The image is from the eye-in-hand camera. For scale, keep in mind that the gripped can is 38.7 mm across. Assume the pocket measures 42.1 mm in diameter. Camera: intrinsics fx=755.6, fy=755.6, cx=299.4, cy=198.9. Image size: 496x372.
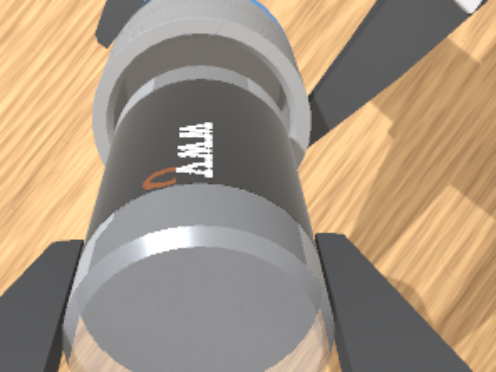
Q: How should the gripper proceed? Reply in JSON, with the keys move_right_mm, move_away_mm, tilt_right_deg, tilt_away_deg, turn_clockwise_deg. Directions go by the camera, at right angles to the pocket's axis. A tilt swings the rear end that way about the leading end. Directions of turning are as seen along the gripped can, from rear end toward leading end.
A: {"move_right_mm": 0.0, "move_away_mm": 0.0, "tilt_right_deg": 0, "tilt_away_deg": 0, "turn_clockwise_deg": 0}

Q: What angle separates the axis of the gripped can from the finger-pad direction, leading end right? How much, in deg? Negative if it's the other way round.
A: 0

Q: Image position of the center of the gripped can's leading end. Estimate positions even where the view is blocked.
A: [203, 145]

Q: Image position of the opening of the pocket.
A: [203, 126]

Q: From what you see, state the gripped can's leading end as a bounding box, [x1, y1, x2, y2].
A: [124, 72, 279, 212]

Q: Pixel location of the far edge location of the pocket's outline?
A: [202, 204]

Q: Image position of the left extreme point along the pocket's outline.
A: [113, 124]

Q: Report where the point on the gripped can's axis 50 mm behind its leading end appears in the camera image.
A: [202, 266]

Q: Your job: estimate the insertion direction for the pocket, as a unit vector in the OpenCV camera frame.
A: [-0.11, -0.47, 0.88]

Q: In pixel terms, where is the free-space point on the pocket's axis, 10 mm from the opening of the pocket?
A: [203, 143]

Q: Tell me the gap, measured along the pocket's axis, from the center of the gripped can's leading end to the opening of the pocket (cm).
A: 1.1 cm

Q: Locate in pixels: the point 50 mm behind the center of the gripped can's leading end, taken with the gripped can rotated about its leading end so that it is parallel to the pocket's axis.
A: [202, 266]

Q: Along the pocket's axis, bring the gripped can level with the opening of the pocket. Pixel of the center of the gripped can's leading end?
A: [203, 126]
